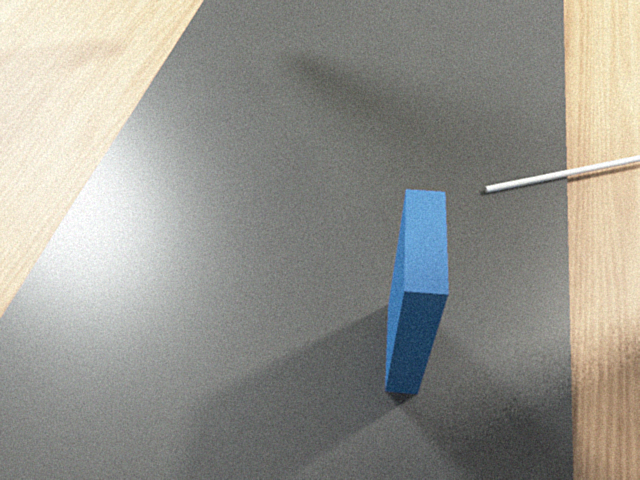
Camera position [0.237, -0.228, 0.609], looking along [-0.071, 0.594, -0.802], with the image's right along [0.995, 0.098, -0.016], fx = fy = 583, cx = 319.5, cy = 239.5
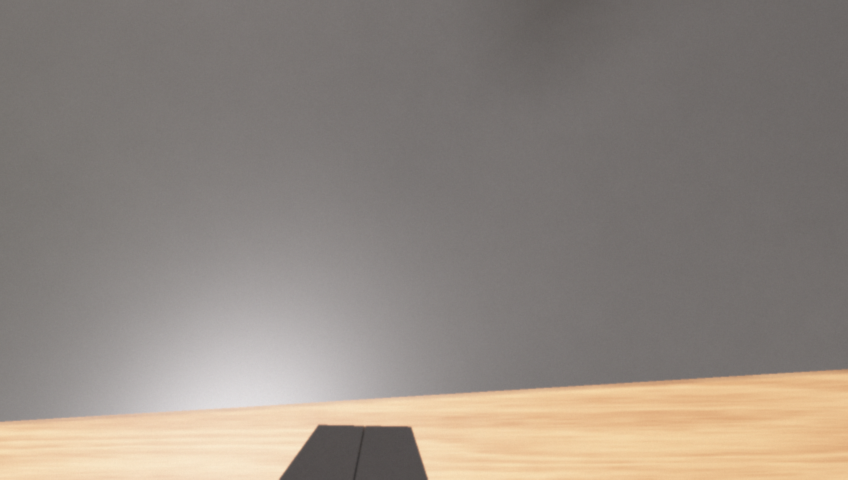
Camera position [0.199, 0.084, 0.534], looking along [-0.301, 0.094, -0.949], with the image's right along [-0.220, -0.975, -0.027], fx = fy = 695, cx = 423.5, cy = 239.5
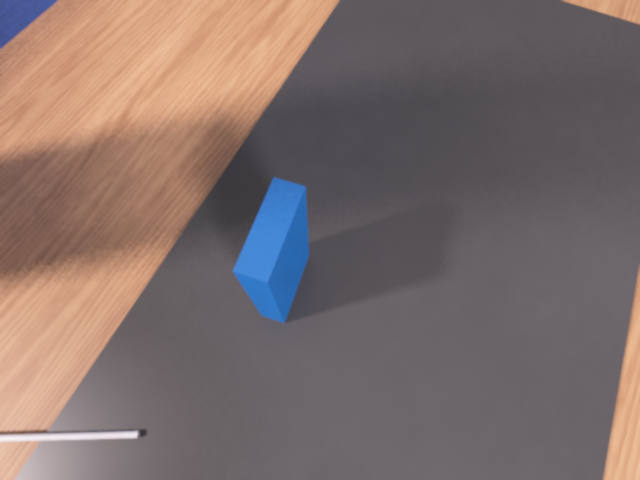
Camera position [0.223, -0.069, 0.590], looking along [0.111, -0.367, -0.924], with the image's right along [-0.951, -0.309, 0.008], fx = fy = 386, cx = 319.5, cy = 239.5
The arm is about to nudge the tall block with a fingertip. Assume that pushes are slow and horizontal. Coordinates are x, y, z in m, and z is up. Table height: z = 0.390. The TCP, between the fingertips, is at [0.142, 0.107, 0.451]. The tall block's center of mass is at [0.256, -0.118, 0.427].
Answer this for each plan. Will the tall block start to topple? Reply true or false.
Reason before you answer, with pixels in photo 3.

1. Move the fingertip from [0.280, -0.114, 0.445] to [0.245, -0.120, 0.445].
Center of mass: [280, 261]
Path: [218, 237] to [303, 250]
The push is 0.055 m up, and the edge of the base is 0.007 m past the center of mass.
Tipping takes table friction over about 0.1, and most tables have more.
Answer: true
